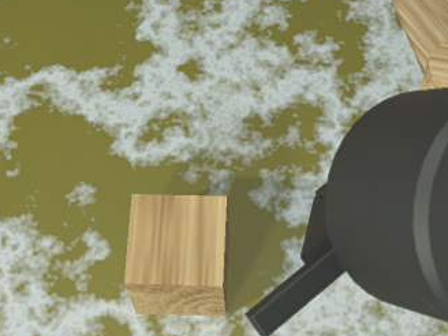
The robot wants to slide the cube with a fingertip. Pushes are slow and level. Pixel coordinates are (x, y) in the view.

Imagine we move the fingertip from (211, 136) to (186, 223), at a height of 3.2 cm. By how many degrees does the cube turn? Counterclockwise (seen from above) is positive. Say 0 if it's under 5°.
0
